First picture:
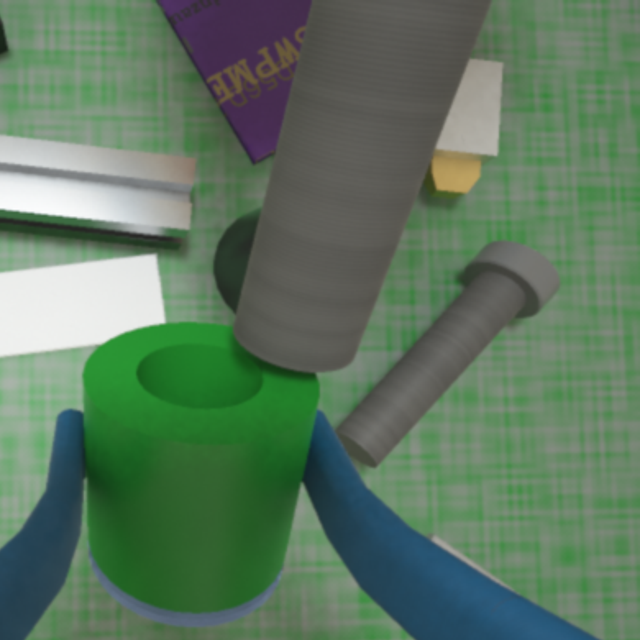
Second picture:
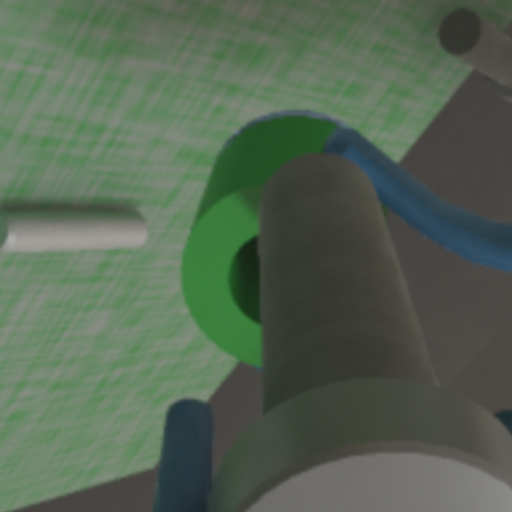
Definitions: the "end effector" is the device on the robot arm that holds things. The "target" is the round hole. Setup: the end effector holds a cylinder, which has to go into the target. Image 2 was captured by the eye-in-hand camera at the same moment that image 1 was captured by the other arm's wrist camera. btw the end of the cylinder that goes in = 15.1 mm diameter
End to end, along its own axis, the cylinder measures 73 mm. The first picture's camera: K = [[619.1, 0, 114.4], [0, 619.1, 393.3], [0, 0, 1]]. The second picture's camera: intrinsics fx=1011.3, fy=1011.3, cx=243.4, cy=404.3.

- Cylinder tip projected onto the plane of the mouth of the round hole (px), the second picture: (318, 202)
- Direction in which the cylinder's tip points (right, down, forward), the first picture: [-0.10, 0.81, 0.57]

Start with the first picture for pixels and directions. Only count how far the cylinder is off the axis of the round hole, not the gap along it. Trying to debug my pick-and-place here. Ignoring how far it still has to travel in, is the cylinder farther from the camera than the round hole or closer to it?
Farther

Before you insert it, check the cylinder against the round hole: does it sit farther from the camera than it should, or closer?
Farther

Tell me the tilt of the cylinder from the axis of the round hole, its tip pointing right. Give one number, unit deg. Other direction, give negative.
-6

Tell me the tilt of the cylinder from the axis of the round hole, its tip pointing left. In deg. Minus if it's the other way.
6
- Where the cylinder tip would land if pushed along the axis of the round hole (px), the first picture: (289, 359)
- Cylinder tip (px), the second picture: (318, 211)
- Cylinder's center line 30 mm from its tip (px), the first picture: (377, 69)
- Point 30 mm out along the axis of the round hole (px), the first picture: (222, 104)
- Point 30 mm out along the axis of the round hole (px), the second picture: (266, 404)

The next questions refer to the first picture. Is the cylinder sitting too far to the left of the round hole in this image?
No

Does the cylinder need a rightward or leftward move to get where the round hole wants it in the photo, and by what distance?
Leftward, 10.7 mm
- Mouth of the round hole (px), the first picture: (199, 373)
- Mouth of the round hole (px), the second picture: (284, 281)
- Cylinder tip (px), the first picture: (293, 338)
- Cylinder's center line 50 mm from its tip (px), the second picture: (352, 416)

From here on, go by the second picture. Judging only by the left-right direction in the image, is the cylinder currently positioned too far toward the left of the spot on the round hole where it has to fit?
No
